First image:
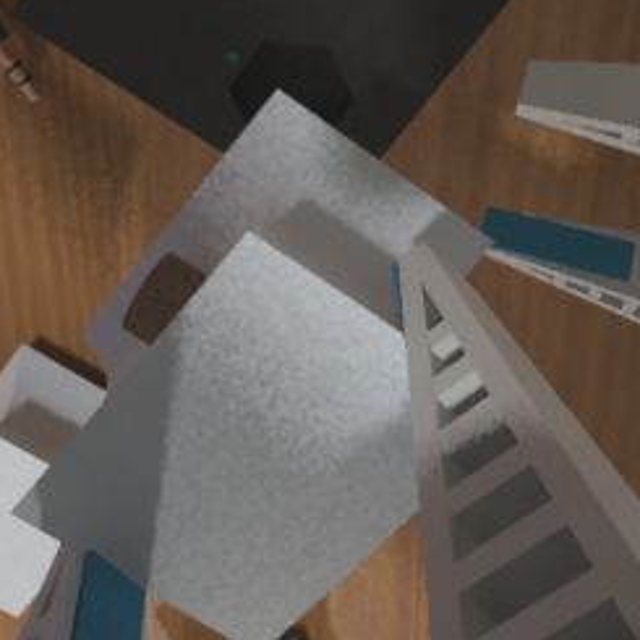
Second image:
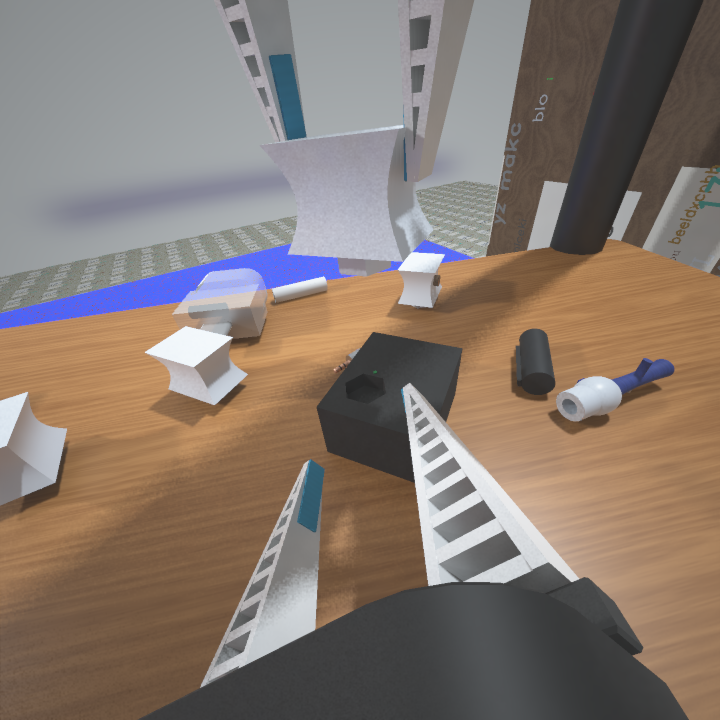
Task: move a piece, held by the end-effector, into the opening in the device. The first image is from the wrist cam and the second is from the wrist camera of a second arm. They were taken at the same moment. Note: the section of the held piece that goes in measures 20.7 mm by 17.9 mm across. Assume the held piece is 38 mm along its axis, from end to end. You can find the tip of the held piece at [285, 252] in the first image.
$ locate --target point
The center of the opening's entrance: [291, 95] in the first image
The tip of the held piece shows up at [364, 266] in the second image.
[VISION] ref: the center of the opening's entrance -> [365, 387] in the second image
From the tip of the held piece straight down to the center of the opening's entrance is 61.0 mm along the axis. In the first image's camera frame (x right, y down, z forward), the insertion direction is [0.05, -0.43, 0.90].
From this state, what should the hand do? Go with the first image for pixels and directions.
Shift the piece 1.7 mm to the left and 4.0 mm away from the viewer. Then guide it straight in.

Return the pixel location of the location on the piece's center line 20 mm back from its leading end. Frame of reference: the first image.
[271, 349]

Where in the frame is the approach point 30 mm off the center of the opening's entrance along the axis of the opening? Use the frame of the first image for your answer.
[281, 170]

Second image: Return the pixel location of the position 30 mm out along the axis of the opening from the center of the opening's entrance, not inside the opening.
[360, 336]

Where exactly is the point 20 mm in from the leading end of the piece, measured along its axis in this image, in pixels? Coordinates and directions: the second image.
[357, 204]

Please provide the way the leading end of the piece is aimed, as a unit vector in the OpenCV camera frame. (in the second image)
[0.11, 0.78, 0.62]

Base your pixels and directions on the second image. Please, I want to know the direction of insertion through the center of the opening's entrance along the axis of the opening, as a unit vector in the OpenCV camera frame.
[0.07, 0.77, 0.64]

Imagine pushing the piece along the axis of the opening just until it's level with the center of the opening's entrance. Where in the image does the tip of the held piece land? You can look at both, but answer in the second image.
[373, 389]

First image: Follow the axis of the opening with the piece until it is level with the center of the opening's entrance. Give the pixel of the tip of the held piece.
[304, 75]
